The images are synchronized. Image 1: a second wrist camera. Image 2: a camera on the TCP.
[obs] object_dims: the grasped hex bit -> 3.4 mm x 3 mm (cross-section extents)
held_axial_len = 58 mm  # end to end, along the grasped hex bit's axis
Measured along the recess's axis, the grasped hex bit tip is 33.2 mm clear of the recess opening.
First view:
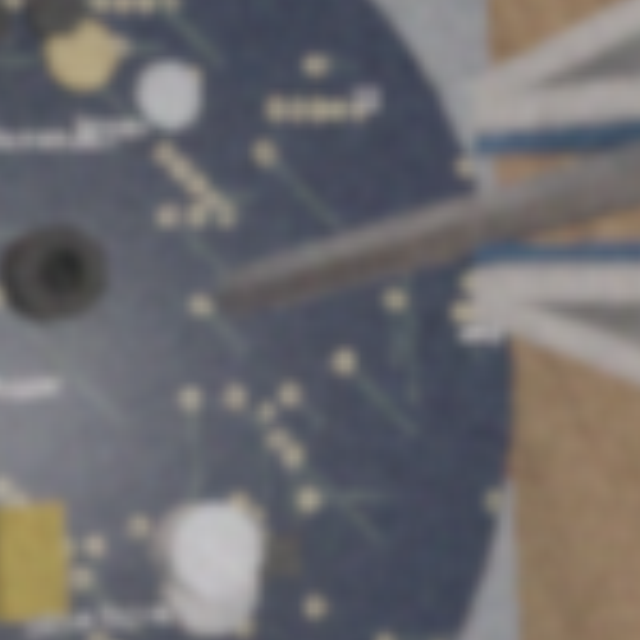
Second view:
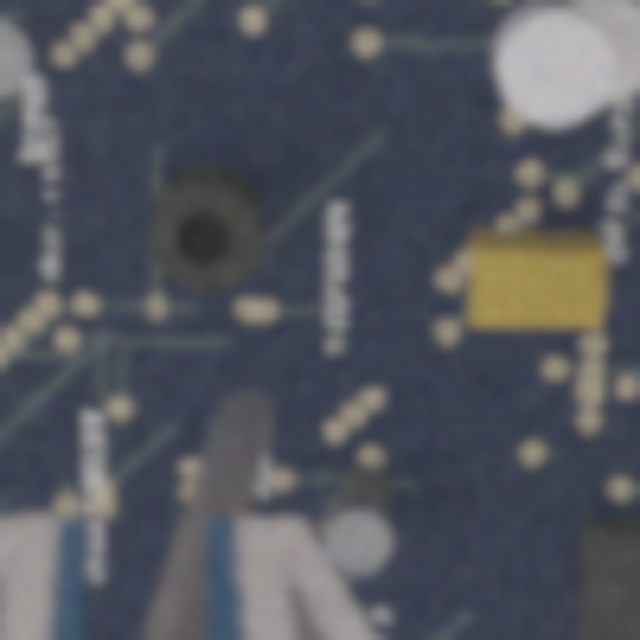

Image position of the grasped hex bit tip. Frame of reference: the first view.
(234, 294)
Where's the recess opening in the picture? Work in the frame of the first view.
(63, 271)
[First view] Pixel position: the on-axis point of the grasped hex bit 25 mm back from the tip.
(407, 243)
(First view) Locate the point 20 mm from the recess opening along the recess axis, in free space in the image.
(158, 252)
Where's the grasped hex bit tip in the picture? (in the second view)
(246, 415)
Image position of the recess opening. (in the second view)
(204, 239)
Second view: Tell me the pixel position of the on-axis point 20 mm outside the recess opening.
(189, 337)
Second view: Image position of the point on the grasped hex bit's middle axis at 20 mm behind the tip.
(208, 546)
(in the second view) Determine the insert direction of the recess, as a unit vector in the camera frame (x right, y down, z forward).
[0.05, -0.38, 0.92]
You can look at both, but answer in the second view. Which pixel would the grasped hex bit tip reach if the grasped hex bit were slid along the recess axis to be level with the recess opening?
(263, 239)
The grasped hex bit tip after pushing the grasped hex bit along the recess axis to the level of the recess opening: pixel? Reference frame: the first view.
(66, 321)
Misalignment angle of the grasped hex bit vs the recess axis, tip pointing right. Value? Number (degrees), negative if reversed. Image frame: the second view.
3.6
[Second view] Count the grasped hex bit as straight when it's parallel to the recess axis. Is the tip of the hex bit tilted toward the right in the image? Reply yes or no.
yes
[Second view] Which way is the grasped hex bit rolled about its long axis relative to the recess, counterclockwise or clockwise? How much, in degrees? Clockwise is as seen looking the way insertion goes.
Hard to tell from this view: somewhere between 21.0° clockwise and 9.0° counterclockwise. I'd look again from closer, or from another side.
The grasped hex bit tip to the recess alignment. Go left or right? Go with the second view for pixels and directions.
Left
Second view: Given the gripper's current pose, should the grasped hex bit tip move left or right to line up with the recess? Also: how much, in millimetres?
3.8 mm left
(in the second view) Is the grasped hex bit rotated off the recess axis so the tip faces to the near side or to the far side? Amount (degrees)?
1.5° to the far side
